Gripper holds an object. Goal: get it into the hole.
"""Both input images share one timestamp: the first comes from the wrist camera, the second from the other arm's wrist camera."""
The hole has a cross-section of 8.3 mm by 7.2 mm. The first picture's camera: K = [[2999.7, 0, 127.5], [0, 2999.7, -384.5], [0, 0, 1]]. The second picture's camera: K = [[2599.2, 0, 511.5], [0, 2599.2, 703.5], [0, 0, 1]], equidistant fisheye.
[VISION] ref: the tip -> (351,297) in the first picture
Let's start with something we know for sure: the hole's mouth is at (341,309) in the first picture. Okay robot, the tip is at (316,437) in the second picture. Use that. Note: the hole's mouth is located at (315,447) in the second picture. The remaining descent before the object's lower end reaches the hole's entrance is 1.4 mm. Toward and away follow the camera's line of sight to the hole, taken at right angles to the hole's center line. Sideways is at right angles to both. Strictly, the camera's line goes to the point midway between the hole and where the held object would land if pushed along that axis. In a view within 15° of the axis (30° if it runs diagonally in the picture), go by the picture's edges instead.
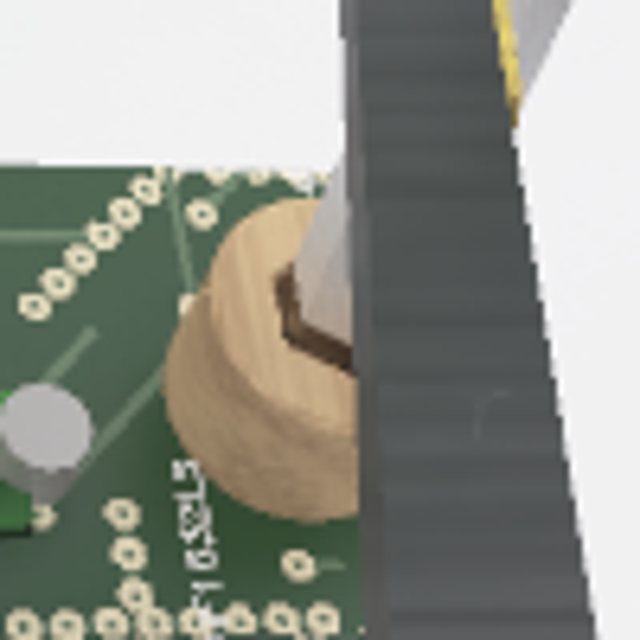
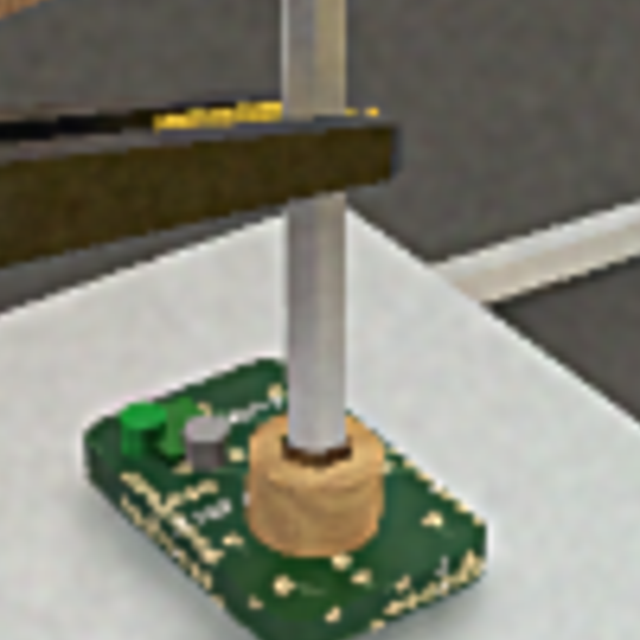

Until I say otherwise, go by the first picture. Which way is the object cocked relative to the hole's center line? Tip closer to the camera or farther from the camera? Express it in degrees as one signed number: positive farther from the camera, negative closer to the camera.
2
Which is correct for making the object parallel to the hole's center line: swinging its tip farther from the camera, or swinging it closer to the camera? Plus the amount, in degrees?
2° closer
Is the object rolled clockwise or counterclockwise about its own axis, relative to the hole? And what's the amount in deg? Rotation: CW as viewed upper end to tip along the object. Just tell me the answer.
3° clockwise
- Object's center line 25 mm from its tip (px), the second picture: (315,244)
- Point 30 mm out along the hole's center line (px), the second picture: (325,222)
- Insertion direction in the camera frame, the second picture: [-0.08, 0.74, 0.66]
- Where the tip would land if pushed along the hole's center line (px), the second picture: (315,447)
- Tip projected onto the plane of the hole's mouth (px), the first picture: (343,310)
